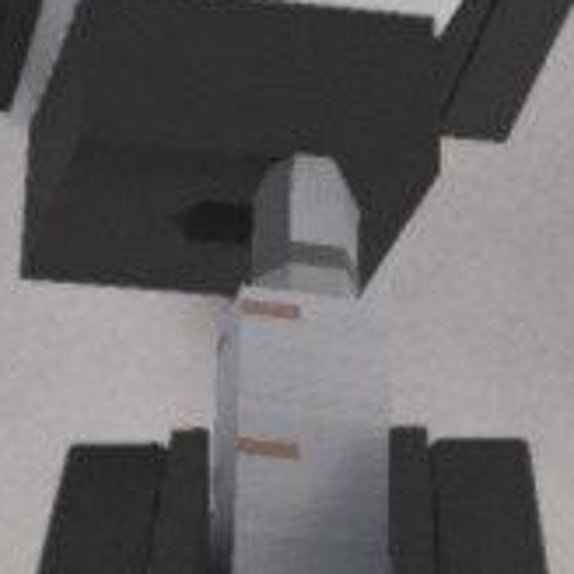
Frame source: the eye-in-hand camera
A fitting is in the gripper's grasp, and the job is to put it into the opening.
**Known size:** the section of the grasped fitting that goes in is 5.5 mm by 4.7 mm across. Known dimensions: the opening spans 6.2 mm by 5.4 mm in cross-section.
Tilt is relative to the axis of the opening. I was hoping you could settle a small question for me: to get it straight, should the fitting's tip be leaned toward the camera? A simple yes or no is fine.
Yes
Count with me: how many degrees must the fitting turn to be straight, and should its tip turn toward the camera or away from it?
3 degrees, toward the camera.
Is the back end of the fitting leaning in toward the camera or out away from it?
toward
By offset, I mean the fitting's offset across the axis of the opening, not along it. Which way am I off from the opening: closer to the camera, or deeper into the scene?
Closer to the camera.
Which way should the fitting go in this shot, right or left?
It should go left.
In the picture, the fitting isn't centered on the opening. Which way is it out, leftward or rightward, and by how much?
Rightward, 4 mm
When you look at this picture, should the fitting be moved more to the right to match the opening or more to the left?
left
